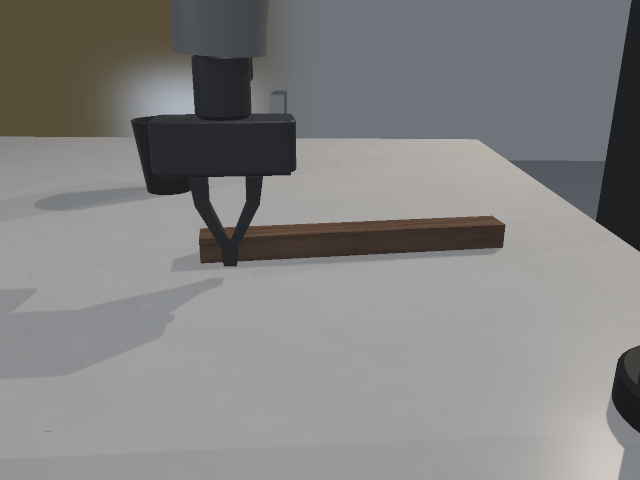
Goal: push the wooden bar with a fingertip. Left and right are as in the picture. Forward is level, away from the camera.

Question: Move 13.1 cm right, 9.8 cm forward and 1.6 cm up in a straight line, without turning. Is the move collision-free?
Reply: No
